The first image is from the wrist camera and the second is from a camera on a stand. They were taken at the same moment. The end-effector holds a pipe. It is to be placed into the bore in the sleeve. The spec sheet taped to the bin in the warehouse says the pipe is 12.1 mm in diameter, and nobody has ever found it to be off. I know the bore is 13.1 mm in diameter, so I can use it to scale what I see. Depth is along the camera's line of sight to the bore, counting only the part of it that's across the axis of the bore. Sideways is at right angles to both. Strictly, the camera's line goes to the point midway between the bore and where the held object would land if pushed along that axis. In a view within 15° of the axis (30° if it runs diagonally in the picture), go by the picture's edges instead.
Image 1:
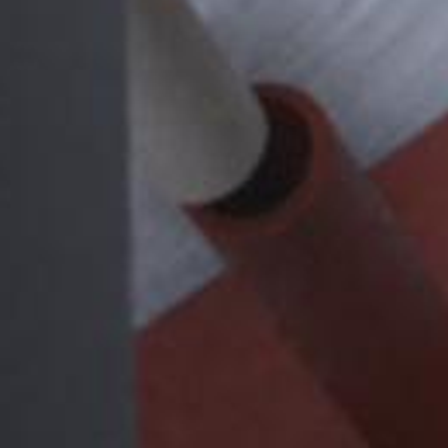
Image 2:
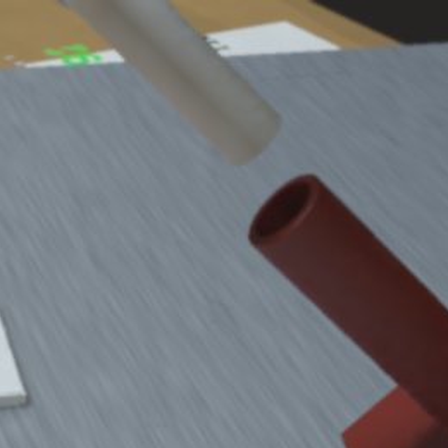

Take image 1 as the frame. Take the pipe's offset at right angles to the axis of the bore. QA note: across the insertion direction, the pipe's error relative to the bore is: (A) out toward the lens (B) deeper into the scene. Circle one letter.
A
